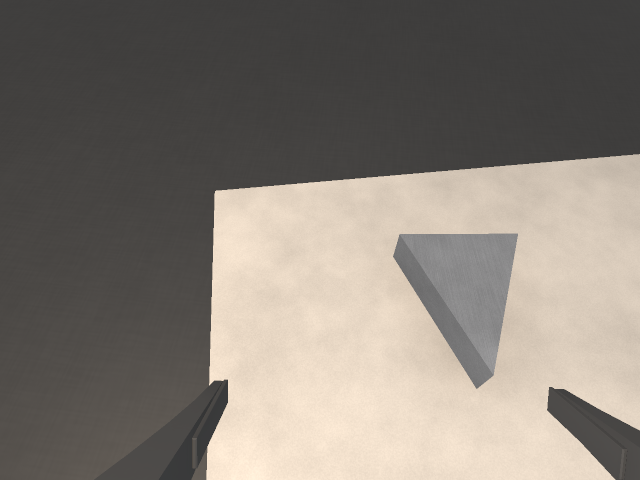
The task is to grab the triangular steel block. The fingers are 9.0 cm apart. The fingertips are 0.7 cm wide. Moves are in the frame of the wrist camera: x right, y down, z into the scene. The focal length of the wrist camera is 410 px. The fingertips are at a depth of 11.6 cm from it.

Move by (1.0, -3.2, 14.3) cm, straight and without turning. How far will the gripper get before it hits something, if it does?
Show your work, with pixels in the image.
Path of the gripper's tip: (387, 394) to (366, 258)
Height above the table: 10.7 cm to 0.8 cm
After 11.8 cm, a finger hits the triangular steel block at (448, 278).
Answer: About 11.8 cm
